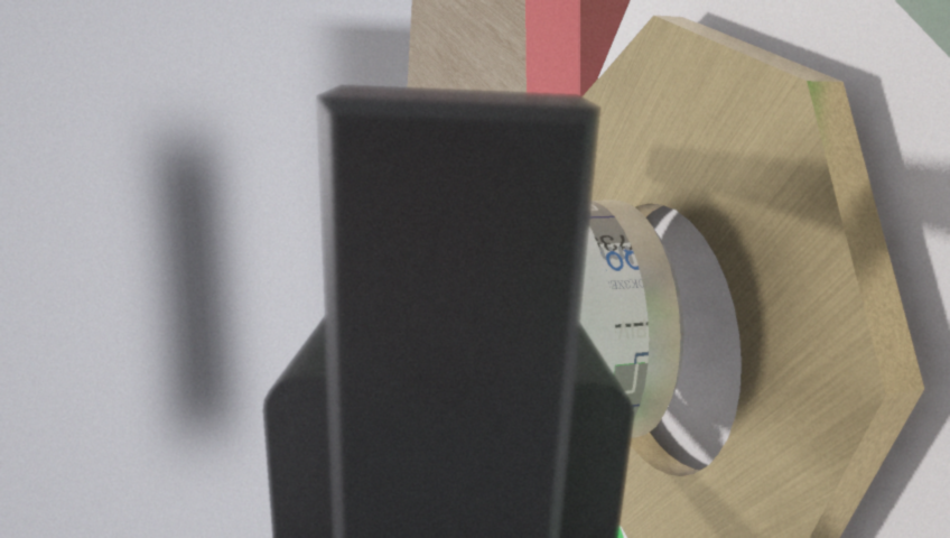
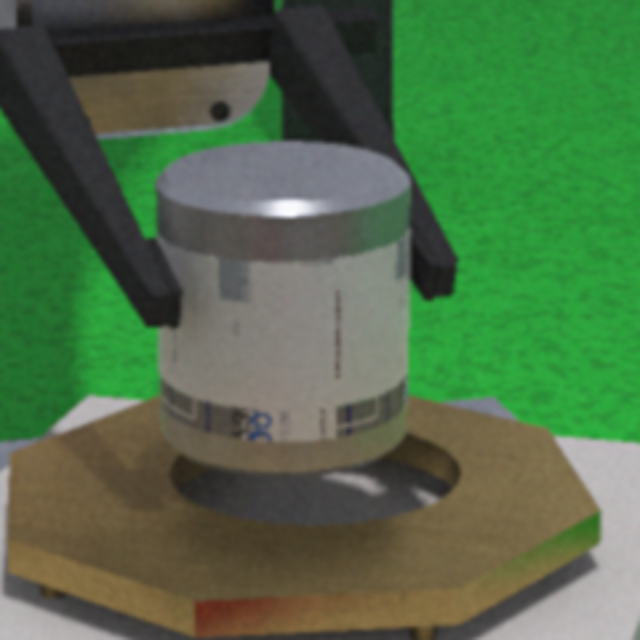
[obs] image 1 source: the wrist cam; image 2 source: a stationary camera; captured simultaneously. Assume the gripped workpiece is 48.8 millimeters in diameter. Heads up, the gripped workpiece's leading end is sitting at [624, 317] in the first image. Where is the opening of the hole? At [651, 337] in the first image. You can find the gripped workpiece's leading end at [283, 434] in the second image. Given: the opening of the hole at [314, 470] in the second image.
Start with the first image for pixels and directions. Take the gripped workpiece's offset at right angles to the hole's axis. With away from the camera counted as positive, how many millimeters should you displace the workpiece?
4 mm

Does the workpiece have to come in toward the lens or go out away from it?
out

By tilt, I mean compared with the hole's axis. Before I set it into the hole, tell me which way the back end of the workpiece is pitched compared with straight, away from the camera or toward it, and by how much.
Away from the camera by 1.7°

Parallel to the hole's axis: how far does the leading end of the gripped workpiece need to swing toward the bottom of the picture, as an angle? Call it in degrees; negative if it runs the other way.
-1.0
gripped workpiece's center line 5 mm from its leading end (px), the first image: [602, 318]
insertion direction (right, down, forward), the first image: [0.95, -0.06, 0.30]
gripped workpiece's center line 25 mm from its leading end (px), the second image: [283, 315]
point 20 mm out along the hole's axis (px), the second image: [313, 375]
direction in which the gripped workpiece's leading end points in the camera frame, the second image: [0.02, 0.95, 0.31]
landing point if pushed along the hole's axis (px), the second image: [284, 472]
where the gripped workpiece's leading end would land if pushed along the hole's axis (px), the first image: [657, 313]
